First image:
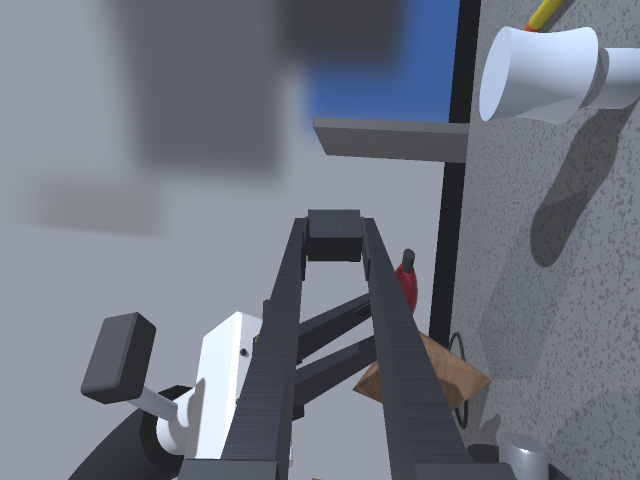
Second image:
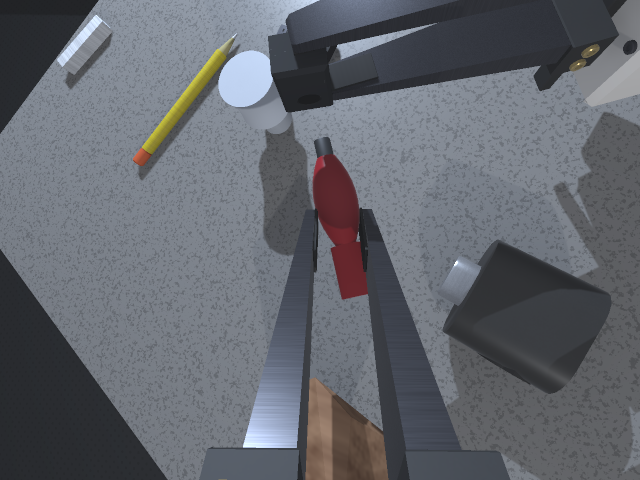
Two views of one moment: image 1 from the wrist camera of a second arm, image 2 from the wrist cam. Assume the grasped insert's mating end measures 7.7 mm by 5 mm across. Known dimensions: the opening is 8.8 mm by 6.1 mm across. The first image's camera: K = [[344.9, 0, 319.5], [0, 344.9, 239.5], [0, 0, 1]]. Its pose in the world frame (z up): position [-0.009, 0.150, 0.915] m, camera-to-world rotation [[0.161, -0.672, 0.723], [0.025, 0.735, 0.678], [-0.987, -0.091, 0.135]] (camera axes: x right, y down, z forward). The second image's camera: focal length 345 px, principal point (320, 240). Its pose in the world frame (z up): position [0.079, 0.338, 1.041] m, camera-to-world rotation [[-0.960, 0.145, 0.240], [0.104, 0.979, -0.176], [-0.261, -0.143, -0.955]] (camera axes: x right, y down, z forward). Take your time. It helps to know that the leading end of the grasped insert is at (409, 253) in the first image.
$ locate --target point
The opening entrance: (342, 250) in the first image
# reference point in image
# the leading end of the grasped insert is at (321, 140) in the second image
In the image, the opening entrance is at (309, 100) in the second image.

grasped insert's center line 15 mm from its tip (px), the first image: (405, 277)
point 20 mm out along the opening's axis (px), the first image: (341, 278)
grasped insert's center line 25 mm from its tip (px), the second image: (333, 190)
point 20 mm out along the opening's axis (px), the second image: (314, 149)
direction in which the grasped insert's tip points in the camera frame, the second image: [-0.21, -0.96, 0.20]
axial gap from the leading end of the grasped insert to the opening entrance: 1 mm
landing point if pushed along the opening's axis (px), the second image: (321, 138)
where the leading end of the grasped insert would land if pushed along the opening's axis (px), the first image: (409, 252)
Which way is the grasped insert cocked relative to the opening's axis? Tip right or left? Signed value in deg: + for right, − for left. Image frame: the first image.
-1
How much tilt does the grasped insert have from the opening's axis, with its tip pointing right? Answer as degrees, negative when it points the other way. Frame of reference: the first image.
-1
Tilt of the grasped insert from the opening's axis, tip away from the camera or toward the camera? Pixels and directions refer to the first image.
away
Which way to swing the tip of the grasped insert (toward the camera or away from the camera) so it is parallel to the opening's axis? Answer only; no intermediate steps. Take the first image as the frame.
toward
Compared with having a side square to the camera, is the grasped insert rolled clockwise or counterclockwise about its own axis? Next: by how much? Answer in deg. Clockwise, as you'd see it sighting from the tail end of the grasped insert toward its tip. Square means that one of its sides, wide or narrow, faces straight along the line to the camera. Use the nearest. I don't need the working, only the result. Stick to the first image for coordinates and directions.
21° clockwise
